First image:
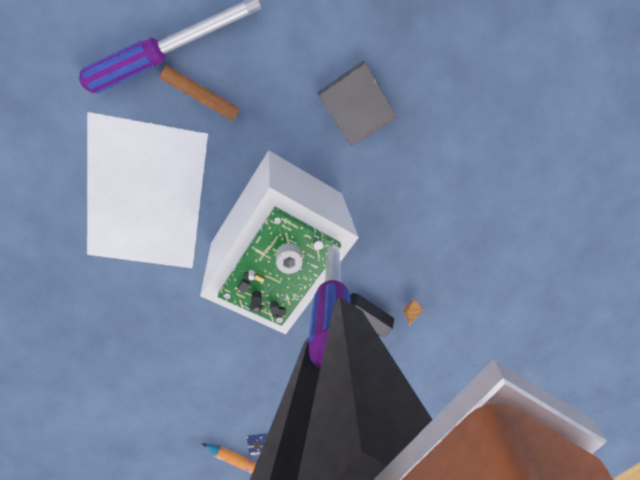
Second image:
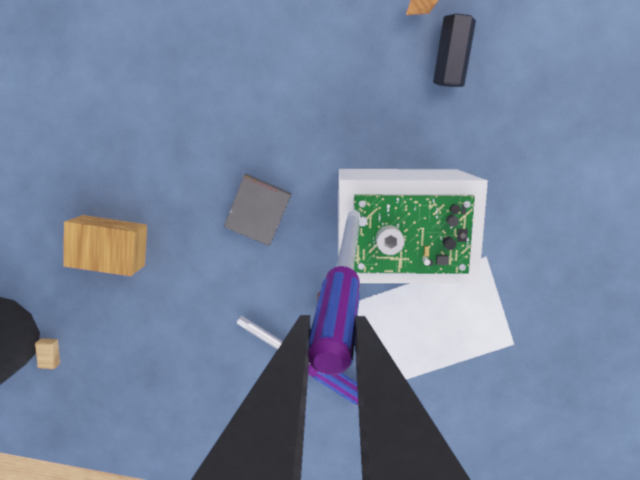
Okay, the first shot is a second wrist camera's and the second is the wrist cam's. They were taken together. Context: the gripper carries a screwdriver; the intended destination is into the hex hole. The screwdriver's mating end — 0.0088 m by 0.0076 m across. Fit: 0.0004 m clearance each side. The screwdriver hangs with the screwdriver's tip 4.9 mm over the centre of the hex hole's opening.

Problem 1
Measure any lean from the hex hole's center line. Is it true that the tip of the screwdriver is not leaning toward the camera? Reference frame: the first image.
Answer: Yes
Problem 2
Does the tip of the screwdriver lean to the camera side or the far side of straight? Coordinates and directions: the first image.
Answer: It leans to the far side, by 14°.
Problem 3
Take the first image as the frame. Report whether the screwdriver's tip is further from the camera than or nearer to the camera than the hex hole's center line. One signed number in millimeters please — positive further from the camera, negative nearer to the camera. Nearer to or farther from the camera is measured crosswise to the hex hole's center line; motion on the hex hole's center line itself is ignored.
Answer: -6
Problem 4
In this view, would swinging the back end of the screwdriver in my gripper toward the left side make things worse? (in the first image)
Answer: Yes
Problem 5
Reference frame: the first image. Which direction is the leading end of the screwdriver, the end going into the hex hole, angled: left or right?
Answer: right
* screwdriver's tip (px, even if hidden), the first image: (333, 250)
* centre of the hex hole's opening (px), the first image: (289, 262)
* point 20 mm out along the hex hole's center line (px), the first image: (290, 278)
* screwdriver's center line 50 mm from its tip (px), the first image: (332, 276)
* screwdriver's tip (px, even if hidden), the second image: (353, 215)
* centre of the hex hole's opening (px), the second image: (390, 242)
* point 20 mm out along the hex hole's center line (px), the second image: (394, 249)
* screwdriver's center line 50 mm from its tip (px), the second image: (347, 252)
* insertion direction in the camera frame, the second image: [0.03, -0.24, 0.97]
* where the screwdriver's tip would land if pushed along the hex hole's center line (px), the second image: (353, 214)
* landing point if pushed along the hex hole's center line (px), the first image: (332, 247)
